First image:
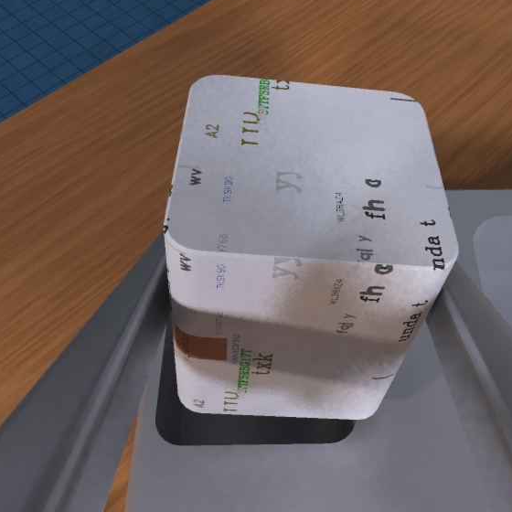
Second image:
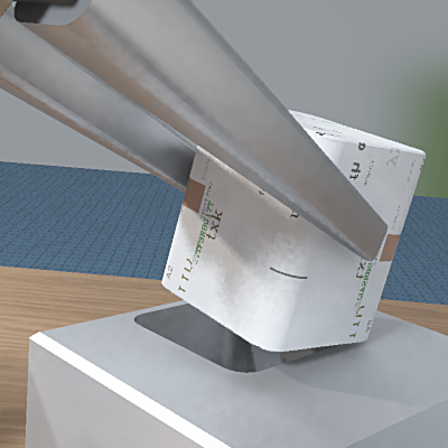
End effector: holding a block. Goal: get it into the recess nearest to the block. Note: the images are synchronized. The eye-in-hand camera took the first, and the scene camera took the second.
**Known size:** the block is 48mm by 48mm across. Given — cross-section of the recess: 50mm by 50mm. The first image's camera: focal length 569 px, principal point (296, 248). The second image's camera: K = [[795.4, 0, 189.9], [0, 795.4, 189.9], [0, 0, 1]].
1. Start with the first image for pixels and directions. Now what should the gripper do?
Tilt the block's top 8° left and 7° to the near side, pivoting on its leading end. Shift the block 6.6 mm left and 1.7 mm to the near side. Then slide it straight in.
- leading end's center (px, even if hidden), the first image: (281, 328)
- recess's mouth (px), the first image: (257, 348)
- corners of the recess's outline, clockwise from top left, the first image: (173, 268), (345, 266), (358, 443), (151, 446)
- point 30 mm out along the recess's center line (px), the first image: (249, 294)
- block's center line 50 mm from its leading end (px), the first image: (306, 188)
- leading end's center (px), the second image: (263, 311)
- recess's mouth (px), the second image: (240, 328)
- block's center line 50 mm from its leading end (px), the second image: (310, 149)
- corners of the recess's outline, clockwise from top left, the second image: (124, 317), (239, 291), (358, 338), (242, 377)
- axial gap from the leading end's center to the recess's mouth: 7.0 mm
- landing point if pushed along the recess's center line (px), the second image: (261, 333)
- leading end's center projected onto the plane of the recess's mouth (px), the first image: (281, 339)
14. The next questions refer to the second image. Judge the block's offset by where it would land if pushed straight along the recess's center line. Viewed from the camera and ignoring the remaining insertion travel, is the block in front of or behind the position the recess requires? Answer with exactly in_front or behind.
in_front
